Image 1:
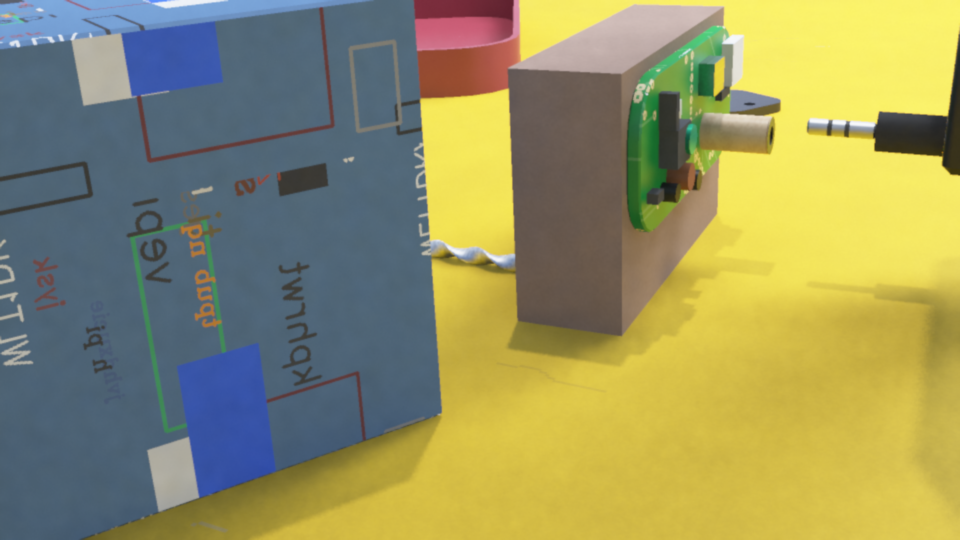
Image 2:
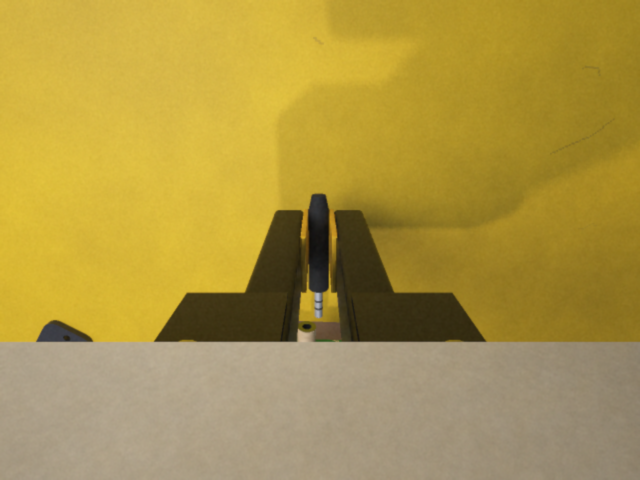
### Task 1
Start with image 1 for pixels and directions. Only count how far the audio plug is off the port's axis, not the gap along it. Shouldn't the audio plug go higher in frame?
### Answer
No
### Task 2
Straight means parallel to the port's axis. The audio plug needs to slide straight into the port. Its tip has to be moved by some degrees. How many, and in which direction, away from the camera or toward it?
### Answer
2 degrees, away from the camera.
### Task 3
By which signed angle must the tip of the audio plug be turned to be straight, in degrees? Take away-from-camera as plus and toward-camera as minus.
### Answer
+2°
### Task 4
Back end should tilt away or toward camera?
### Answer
toward
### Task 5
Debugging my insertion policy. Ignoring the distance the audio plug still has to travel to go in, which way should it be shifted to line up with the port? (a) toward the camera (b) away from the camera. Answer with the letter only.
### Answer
b
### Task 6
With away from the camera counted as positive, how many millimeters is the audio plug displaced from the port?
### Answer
-6 mm
